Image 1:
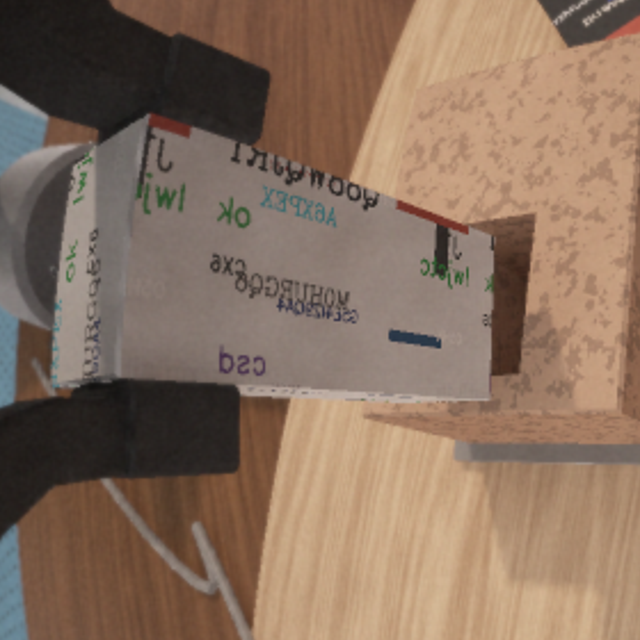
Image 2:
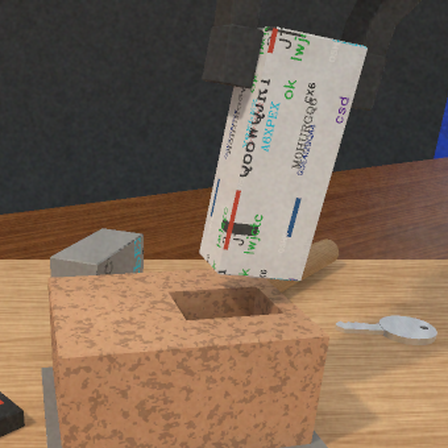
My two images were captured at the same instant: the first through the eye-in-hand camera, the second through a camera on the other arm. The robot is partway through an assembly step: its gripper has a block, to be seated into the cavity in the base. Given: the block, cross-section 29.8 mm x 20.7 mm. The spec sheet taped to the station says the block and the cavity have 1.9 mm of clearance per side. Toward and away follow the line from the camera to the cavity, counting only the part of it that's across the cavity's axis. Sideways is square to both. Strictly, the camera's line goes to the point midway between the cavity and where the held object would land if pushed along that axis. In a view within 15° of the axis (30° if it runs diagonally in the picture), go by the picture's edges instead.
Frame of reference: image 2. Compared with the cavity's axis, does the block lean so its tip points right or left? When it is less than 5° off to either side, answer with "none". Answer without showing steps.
Left
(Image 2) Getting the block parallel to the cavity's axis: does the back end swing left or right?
Left
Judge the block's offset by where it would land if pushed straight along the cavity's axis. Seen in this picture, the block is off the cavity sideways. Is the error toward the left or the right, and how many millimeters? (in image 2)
Toward the right, 7.2 mm
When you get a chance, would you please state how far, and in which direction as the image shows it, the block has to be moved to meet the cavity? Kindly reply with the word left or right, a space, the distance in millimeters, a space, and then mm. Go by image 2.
left 7.2 mm
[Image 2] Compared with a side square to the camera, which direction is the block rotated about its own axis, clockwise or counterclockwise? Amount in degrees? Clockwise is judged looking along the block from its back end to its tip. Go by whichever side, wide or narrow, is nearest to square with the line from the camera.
26° counterclockwise
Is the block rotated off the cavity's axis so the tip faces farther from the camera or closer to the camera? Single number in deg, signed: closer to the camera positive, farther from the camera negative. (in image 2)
3
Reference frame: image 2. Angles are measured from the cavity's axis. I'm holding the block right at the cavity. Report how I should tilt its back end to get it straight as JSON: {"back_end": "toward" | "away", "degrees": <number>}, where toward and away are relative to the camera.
{"back_end": "toward", "degrees": 3}
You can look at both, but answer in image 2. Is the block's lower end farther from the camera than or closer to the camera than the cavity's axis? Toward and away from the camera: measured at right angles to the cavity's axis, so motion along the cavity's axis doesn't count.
Farther
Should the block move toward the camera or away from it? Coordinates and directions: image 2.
toward
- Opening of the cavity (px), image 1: (476, 296)
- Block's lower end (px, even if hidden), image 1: (448, 322)
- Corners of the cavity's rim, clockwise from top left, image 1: (440, 228), (536, 212), (519, 374), (420, 379)
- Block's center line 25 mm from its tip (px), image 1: (354, 303)
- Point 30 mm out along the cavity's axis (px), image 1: (379, 245)
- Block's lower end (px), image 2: (248, 267)
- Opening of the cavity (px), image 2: (223, 302)
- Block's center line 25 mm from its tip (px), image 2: (266, 195)
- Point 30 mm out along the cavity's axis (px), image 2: (231, 217)
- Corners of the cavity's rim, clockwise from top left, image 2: (168, 291), (256, 286), (284, 313), (186, 320)
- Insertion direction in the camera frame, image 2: [-0.02, 0.91, 0.42]
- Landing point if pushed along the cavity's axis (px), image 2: (245, 297)
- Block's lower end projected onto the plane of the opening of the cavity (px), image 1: (482, 337)
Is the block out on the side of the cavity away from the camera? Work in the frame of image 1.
No
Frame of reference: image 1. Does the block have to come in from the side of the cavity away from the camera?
No
